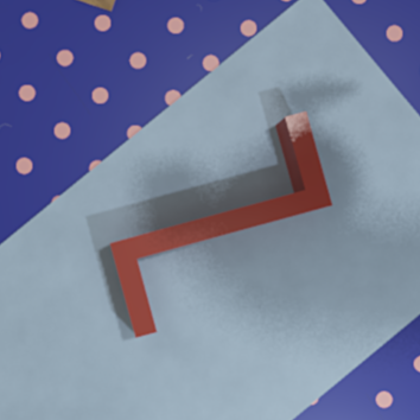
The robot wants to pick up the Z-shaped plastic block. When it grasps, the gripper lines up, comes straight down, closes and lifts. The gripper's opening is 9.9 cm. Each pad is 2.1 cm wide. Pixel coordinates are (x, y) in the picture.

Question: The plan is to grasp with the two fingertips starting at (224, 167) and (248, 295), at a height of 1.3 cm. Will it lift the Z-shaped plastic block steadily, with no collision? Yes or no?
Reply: Yes
